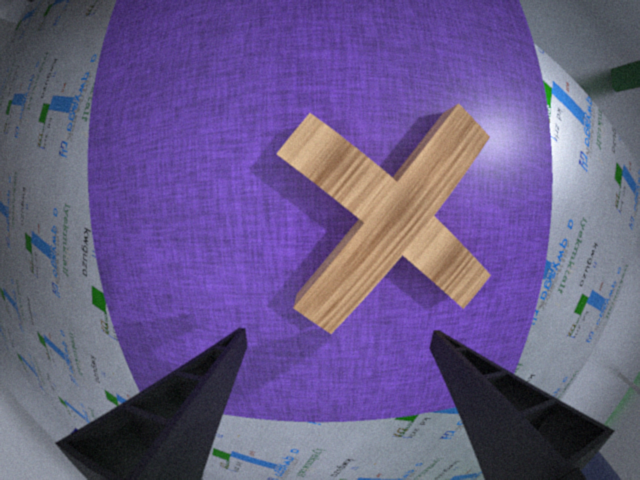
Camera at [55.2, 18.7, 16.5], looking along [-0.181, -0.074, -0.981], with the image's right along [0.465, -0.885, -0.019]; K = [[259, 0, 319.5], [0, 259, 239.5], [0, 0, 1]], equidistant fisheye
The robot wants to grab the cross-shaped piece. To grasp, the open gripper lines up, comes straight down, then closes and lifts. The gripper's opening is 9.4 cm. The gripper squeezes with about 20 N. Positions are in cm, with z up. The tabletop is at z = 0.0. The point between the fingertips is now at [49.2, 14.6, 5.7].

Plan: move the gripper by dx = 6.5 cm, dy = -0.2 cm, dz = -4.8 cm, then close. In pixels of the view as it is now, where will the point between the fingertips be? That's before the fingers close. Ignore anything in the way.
[390, 215]

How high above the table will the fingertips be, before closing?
0.9 cm

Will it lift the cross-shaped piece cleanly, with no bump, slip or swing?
Yes
